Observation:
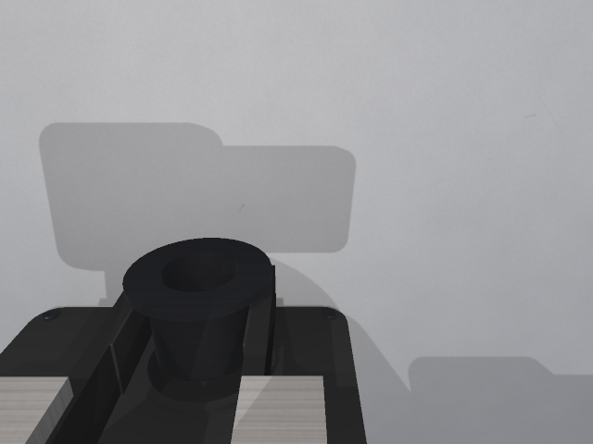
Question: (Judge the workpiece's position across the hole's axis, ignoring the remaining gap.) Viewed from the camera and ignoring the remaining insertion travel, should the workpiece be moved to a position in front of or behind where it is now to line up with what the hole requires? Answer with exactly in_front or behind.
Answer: in_front
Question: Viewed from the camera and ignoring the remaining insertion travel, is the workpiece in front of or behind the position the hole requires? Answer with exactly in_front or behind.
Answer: behind
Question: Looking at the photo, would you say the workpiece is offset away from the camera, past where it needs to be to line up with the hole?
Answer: Yes
